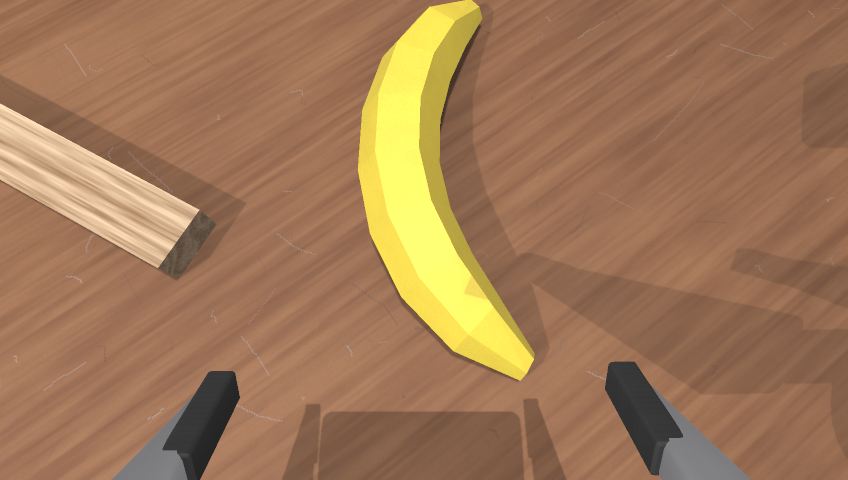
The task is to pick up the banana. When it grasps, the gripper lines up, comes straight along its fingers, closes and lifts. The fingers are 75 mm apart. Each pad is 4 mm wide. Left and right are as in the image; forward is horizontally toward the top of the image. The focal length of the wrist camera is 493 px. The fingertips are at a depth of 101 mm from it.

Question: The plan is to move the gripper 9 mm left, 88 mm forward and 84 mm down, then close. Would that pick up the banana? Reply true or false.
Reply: true

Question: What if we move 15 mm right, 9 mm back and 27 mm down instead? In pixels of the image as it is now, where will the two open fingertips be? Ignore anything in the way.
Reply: [330, 423] and [629, 416]

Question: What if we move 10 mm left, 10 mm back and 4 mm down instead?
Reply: [191, 436] and [557, 427]
